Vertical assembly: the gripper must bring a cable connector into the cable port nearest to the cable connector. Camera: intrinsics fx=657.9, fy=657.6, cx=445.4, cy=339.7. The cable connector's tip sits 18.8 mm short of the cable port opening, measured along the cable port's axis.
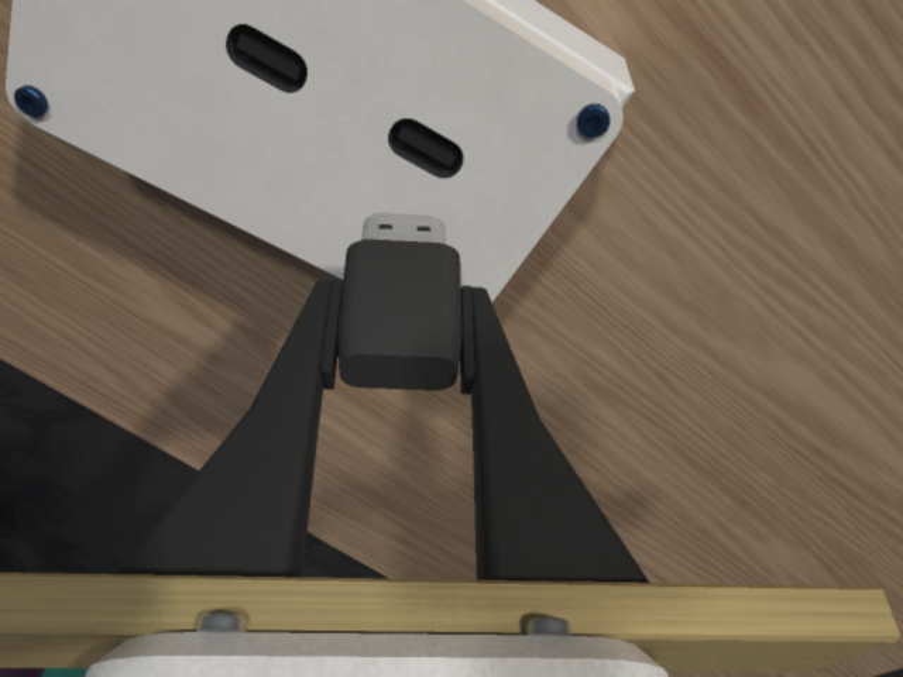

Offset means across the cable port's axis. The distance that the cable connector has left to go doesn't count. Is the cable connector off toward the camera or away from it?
away

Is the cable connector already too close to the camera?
No

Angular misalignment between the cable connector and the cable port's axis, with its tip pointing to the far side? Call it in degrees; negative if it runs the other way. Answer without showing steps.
-12

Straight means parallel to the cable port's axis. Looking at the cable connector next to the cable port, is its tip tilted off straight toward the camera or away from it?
Its tip is tilted off toward the camera.

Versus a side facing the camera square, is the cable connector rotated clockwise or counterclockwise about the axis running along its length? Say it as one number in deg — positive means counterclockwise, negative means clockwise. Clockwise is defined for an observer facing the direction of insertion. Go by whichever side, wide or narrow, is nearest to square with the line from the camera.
0

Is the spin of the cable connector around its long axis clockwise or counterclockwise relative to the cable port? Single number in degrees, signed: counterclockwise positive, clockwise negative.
23

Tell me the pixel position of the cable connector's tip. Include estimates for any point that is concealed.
[404, 228]

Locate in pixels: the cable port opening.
[425, 149]

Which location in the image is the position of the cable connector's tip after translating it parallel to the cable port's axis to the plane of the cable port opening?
[419, 183]

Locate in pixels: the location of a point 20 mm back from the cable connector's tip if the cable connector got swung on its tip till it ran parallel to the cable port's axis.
[383, 291]
